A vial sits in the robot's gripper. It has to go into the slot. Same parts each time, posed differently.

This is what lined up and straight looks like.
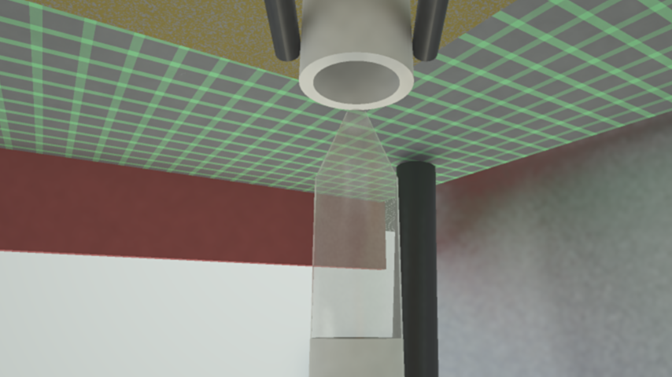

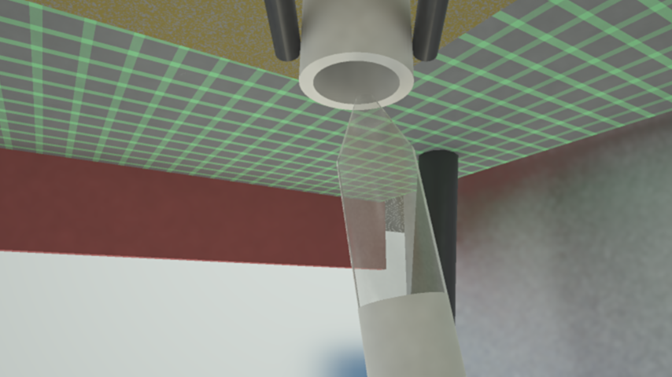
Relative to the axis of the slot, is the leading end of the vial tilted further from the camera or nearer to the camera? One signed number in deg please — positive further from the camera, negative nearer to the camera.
+5

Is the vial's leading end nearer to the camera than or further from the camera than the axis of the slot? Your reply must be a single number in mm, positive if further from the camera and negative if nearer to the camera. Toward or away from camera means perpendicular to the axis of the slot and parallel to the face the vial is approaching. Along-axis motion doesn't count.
+5.1
